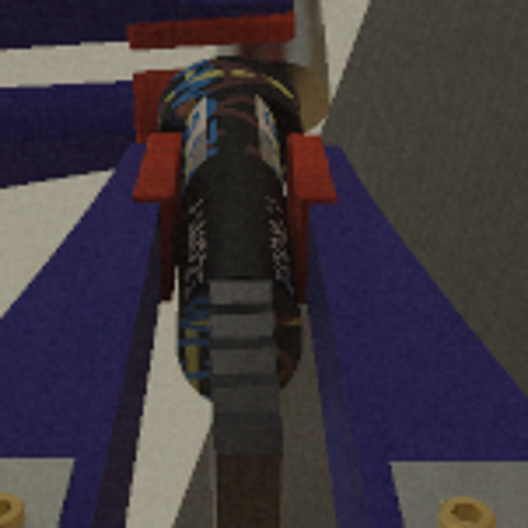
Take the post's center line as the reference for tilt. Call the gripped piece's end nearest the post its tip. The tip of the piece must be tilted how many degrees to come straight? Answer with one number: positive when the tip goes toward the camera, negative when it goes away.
+9°

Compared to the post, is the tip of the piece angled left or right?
Left.

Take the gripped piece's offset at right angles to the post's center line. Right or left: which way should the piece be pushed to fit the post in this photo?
It should be pushed to the right.

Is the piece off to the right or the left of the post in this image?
The left

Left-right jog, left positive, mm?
-7.9 mm
